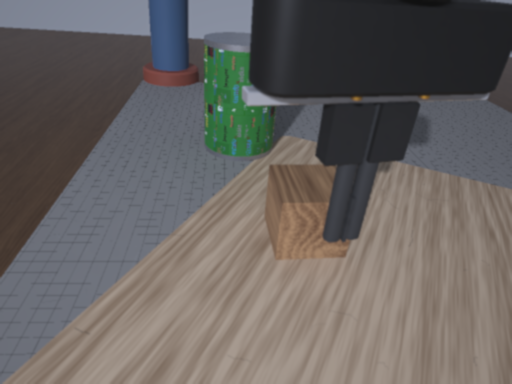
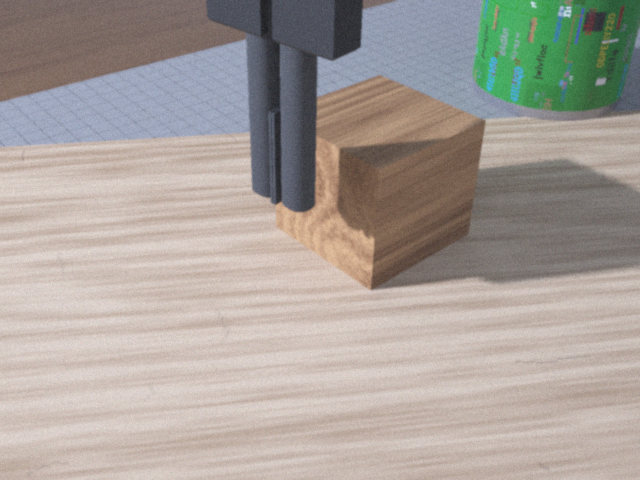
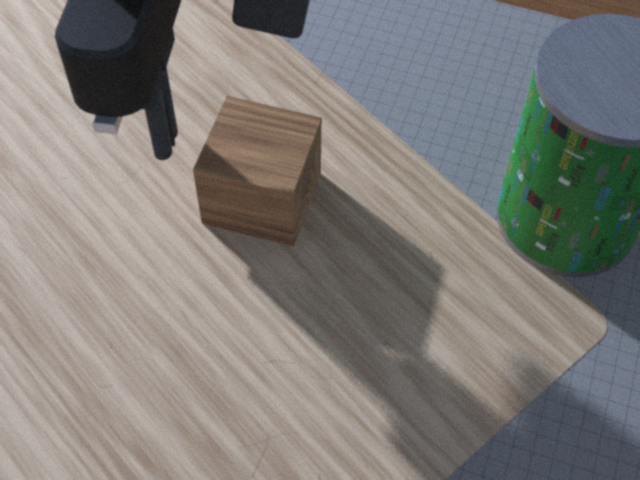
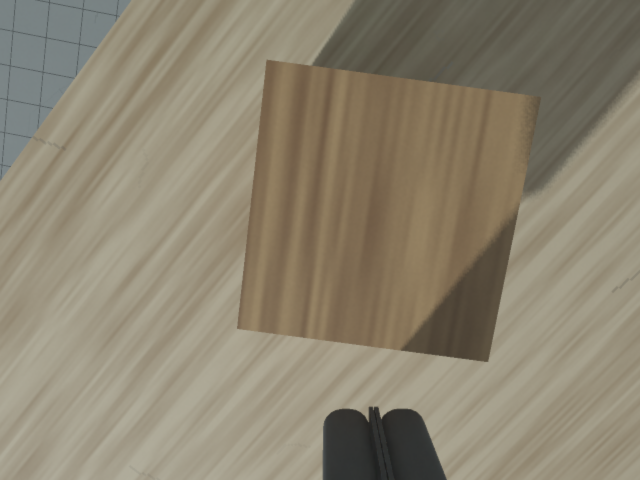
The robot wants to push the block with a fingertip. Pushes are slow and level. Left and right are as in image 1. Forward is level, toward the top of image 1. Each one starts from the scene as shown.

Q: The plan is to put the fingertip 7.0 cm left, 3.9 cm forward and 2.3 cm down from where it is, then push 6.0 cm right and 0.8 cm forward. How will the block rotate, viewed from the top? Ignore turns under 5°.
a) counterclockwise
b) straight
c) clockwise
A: b

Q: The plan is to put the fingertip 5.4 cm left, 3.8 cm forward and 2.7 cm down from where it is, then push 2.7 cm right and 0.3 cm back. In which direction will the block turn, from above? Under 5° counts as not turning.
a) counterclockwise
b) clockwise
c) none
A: a

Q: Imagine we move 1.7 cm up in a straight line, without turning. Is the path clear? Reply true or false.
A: true

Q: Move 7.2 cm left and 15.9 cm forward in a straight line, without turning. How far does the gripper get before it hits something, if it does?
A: About 1.8 cm

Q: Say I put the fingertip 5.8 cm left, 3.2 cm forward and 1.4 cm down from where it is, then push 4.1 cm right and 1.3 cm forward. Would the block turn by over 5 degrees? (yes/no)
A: no

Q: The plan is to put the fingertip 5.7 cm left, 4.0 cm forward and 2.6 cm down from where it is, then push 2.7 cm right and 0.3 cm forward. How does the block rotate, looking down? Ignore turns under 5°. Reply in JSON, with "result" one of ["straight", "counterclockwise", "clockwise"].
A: {"result": "straight"}

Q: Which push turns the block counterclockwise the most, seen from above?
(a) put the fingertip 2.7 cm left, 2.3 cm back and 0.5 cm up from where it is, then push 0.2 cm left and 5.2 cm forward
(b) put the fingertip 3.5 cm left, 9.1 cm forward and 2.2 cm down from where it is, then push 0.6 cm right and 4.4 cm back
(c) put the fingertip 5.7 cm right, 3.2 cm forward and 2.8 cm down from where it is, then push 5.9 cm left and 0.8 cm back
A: (b)

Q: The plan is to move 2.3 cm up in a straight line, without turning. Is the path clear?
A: Yes.

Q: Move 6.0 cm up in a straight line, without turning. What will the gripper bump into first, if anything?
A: Nothing
